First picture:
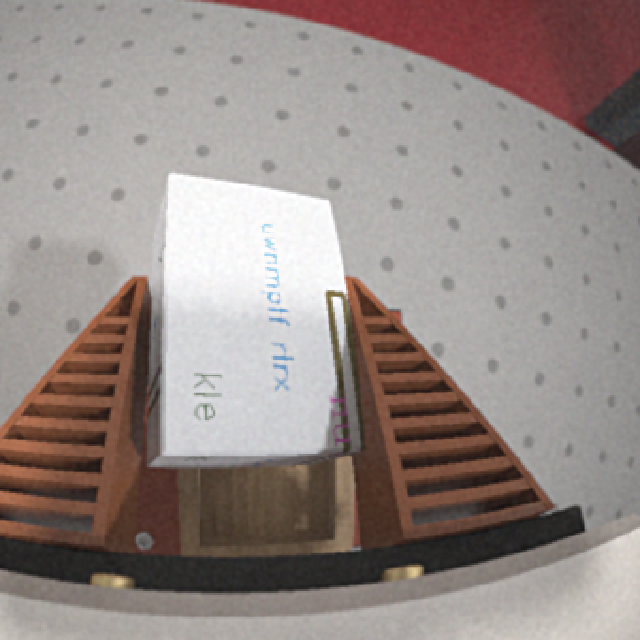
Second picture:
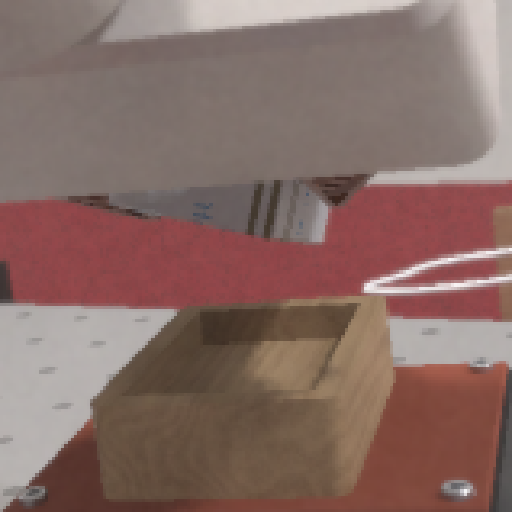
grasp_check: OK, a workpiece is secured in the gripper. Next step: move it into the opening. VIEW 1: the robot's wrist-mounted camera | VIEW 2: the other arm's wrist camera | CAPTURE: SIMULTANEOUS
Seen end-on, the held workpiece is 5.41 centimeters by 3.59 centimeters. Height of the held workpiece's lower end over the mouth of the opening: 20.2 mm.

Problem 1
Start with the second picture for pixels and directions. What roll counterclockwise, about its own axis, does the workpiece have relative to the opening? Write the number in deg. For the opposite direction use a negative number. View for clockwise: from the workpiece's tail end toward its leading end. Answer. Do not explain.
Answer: -1
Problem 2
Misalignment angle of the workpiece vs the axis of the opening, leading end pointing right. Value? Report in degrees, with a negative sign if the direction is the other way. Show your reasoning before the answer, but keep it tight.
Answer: Leading end at (222, 225)
10 mm back along its center line: (231, 182)
If it were straight, that would be at (216, 182)
The difference has a component of 14.7 px right
At about 4.48 px/mm, that's 14.7 / 4.48 = 3.3 mm
Its tail end leans asin(3.3 / 10) = 19° that way, so its leading end points left
So: -19
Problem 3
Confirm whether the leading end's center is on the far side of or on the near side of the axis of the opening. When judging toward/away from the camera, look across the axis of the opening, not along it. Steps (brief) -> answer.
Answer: Leading end at (222, 225), opening at (250, 345)
Gap along the axis ≈ 20.2 mm
Pushed straight in, it lands at (234, 312)
Its miss has a component of 35.1 px to the far side
Scale that way ≈ 1.28 px/mm
Offset = 35.1 / 1.28 = 27.4 mm
So: Far side
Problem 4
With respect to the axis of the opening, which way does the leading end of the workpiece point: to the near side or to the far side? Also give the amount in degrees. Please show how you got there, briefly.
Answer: If it were straight, the workpiece would be seen about 79° from end-on
It's seen about 88° from end-on
Its tail end leans 88 - 79 = 9° to the far side, so its leading end points to the near side
So: 9 degrees to the near side
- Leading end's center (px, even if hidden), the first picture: (229, 345)
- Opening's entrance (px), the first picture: (267, 447)
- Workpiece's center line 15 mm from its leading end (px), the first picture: (250, 318)
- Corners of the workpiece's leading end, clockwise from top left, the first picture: (156, 238), (288, 255), (309, 462), (149, 464)
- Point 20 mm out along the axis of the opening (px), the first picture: (275, 458)
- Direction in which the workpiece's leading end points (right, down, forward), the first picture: [-0.27, 0.40, 0.88]
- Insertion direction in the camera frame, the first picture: [0.00, 0.17, 0.99]
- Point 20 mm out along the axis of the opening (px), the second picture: (238, 251)
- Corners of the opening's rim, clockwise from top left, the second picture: (198, 311), (360, 302), (315, 388), (120, 395)
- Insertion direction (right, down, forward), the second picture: [0.13, 0.98, 0.18]
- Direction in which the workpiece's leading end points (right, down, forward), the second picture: [-0.20, 0.98, 0.01]
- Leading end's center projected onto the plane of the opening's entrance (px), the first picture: (228, 353)
